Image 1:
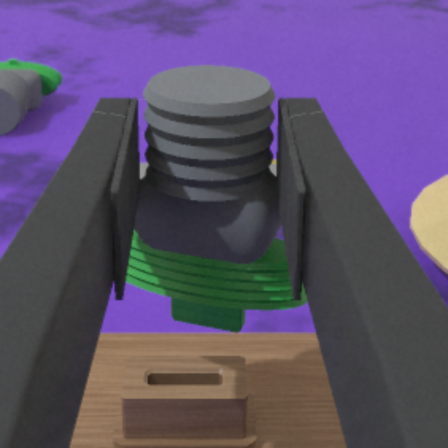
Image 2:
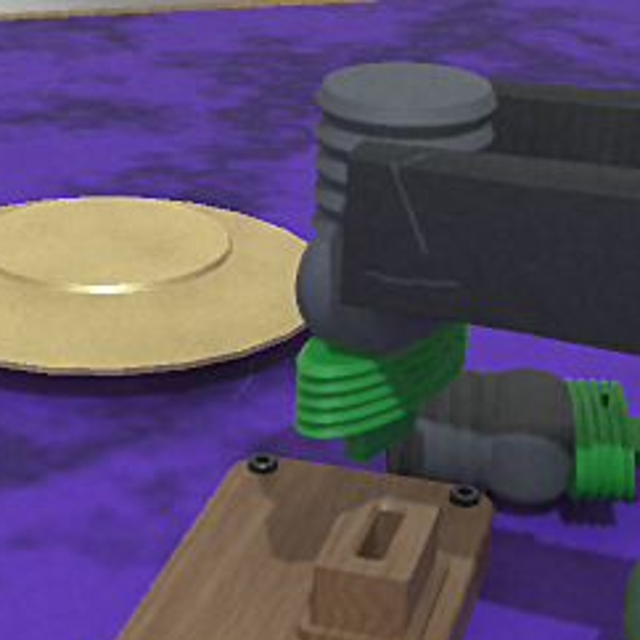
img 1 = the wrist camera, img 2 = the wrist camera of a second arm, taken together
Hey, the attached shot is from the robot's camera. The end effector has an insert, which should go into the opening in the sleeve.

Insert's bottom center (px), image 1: (208, 321)
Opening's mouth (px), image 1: (185, 376)
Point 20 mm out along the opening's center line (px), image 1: (184, 293)
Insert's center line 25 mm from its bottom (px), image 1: (208, 212)
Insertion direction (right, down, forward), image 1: [0.00, 0.93, 0.38]
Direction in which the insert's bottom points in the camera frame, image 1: [0.00, 0.93, 0.38]
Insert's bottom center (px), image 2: (380, 442)
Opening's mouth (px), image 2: (380, 531)
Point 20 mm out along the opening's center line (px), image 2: (390, 408)
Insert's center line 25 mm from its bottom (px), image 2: (392, 279)
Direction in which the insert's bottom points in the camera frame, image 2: [-0.02, 0.83, 0.55]
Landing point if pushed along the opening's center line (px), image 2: (374, 514)
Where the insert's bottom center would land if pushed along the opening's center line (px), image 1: (208, 370)

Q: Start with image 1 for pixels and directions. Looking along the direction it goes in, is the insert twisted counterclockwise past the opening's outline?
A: No.

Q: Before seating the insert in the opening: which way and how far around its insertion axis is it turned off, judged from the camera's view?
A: clockwise 18.4°

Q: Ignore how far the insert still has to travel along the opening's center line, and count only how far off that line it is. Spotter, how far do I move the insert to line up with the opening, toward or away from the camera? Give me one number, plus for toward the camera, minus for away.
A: +1.9 mm

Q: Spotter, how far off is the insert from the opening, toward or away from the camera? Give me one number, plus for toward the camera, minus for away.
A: -1.9 mm

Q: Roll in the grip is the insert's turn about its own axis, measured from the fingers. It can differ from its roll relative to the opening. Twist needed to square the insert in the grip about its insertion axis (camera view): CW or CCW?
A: CCW

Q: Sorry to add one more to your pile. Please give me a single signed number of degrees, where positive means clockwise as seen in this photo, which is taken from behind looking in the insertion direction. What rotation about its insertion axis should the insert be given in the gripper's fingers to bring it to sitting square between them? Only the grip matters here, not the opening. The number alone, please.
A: -18.4
